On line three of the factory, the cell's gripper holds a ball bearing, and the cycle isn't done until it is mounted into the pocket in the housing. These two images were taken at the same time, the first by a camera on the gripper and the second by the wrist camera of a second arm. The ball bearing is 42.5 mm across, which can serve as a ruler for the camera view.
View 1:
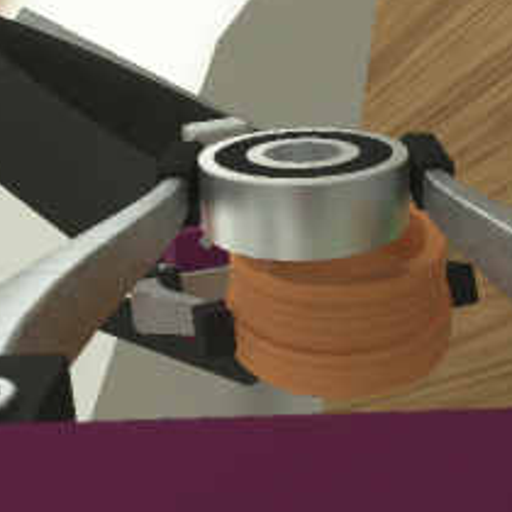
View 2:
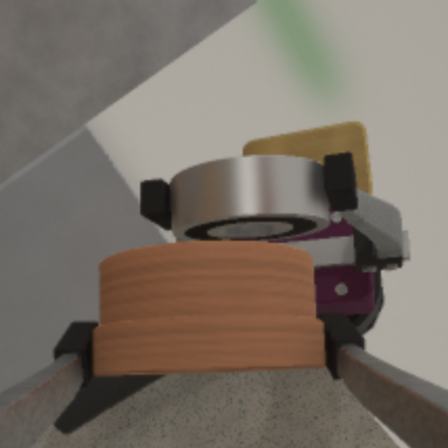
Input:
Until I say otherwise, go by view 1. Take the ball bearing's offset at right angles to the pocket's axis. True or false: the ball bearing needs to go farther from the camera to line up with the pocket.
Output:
True
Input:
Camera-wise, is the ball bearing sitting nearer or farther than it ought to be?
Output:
nearer
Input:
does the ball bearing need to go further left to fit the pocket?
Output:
no
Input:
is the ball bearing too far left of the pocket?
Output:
yes
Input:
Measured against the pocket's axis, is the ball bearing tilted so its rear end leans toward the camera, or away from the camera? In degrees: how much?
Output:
Away, 4 degrees
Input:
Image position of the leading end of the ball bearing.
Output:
[305, 218]
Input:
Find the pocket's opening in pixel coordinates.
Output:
[336, 231]
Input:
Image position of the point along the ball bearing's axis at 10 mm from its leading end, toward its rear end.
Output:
[303, 171]
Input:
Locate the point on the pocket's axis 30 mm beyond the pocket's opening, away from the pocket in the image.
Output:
[333, 109]
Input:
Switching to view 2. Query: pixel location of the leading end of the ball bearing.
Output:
[250, 230]
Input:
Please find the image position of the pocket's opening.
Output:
[205, 264]
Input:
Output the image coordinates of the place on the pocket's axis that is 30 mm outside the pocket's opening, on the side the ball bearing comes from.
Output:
[201, 146]
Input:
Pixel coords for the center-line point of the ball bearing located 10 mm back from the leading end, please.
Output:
[248, 194]
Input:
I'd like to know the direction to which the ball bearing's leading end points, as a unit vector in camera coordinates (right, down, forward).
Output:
[0.05, 1.00, -0.06]
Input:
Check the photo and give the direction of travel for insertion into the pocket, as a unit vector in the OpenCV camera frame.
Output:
[0.03, 0.99, -0.12]
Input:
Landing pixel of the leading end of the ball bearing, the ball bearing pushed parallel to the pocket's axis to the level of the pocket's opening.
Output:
[252, 274]
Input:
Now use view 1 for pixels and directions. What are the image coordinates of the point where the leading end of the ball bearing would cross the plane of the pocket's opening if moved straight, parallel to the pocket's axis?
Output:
[306, 270]
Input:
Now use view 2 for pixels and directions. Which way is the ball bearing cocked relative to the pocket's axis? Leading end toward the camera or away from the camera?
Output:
Away
